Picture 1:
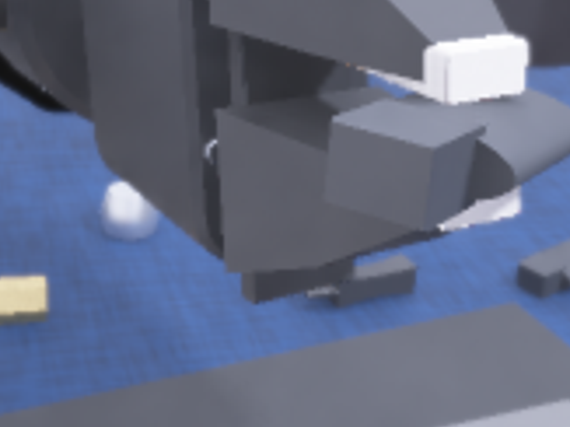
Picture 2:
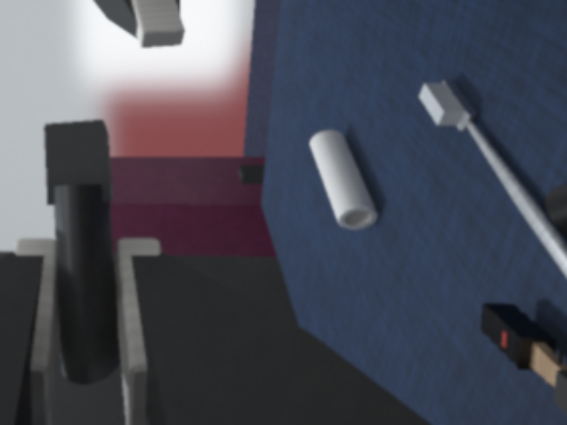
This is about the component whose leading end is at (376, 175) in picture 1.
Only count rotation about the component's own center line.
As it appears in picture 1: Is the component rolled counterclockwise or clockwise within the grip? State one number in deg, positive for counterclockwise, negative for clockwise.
-5

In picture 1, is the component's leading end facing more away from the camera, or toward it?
Toward

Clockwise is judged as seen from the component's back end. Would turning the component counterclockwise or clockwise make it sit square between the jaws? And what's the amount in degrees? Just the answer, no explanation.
Clockwise, 5°

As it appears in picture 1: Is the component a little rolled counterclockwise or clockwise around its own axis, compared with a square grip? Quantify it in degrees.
Clockwise, 5°

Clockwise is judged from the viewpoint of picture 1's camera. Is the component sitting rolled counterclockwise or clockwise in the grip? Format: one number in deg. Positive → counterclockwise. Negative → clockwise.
-5
